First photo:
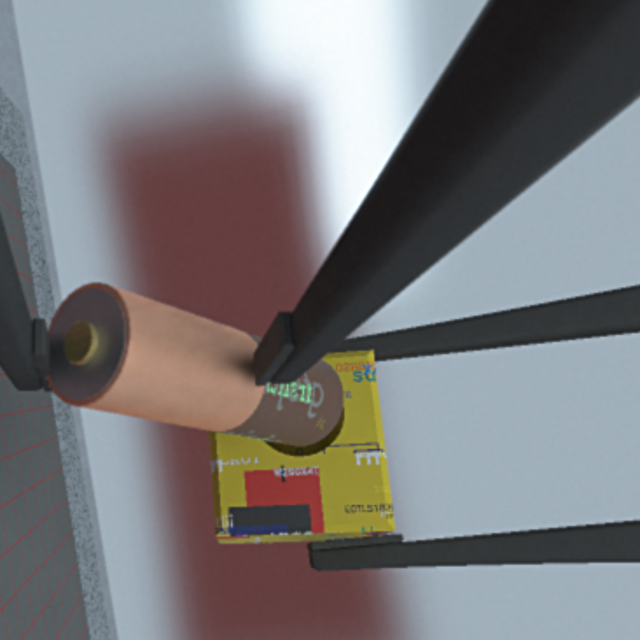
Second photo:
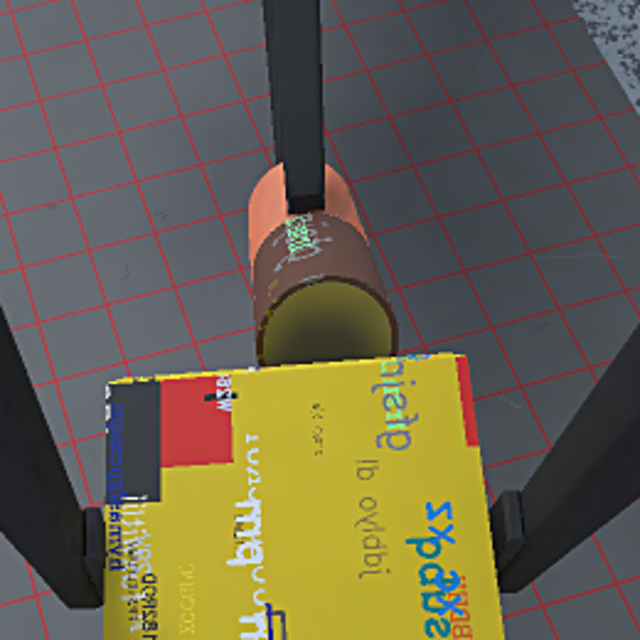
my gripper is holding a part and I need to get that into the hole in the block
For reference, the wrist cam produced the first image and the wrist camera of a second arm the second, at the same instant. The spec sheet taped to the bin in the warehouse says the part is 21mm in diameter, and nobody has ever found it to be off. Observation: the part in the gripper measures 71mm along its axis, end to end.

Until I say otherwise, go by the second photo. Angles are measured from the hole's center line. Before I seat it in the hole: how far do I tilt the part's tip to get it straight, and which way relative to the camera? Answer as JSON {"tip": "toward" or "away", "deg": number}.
{"tip": "away", "deg": 34}
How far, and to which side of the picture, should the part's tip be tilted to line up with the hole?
3° to the left
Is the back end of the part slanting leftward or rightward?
It slants leftward.
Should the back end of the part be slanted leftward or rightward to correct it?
It should be slanted rightward.
